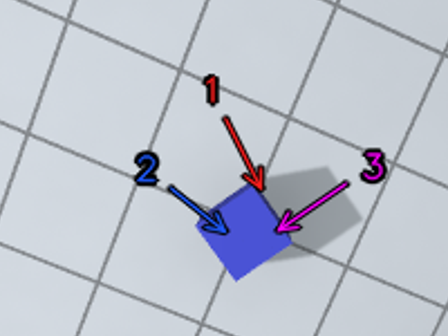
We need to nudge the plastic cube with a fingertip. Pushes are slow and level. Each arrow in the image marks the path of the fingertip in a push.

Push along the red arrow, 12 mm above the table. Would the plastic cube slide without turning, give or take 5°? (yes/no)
no
